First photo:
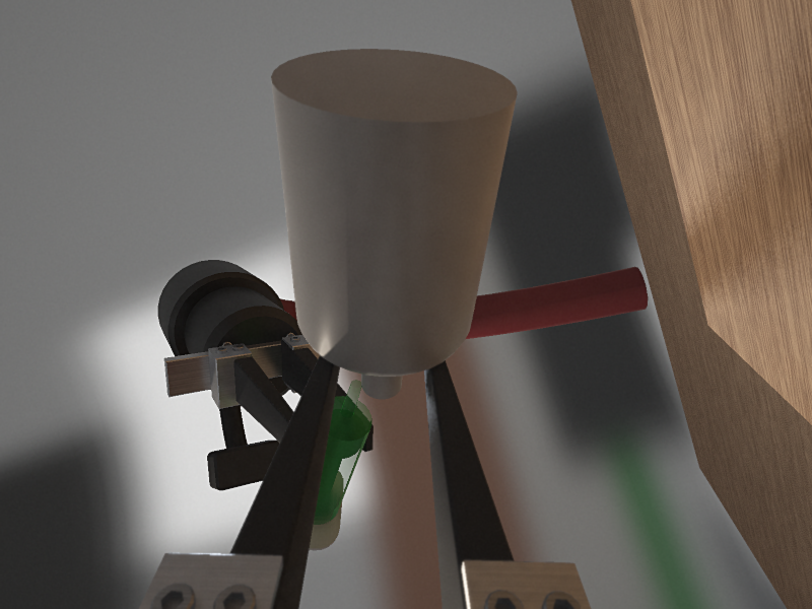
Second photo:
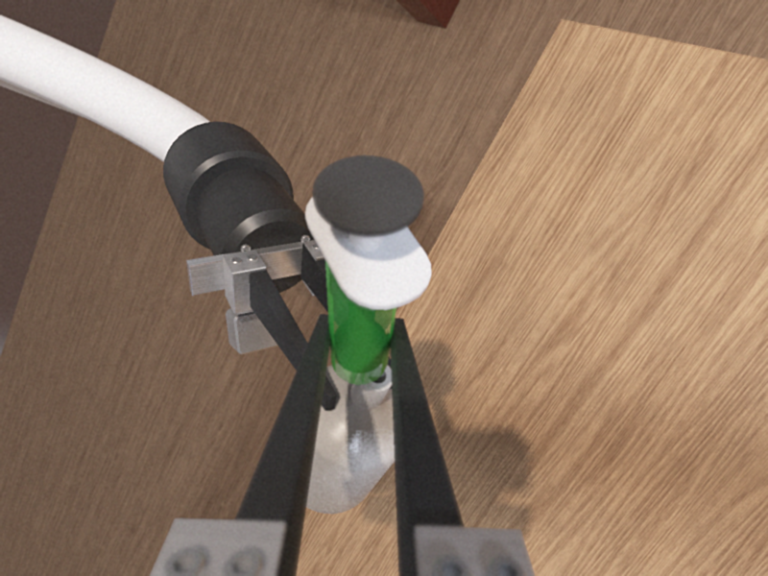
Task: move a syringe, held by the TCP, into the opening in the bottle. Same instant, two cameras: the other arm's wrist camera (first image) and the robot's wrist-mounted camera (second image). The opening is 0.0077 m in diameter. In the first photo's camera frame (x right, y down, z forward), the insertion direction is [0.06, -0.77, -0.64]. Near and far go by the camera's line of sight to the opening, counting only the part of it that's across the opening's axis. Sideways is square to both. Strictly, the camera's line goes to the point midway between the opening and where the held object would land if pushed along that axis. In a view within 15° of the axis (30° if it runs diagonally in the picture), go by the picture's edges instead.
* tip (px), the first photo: (356, 384)
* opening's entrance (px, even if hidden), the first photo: (381, 384)
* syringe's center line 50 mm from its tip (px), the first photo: (329, 466)
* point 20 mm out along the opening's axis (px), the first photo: (379, 420)
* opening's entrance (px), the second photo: (376, 374)
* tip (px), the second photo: (358, 380)
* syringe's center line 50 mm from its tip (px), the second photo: (362, 307)
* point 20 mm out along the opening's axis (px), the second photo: (391, 347)
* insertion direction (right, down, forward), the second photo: [-0.27, 0.63, 0.73]
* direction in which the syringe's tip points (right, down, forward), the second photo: [-0.07, 0.59, 0.81]
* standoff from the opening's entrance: 1 mm
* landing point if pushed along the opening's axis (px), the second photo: (358, 381)
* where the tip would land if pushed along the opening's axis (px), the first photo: (356, 383)
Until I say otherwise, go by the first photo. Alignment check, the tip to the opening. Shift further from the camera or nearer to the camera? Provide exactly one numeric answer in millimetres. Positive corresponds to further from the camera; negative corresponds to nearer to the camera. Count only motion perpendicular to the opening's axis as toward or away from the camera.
0
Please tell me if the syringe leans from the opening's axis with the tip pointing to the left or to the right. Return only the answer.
right
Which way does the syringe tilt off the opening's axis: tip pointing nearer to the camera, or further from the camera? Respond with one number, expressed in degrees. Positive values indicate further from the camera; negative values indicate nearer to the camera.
+1
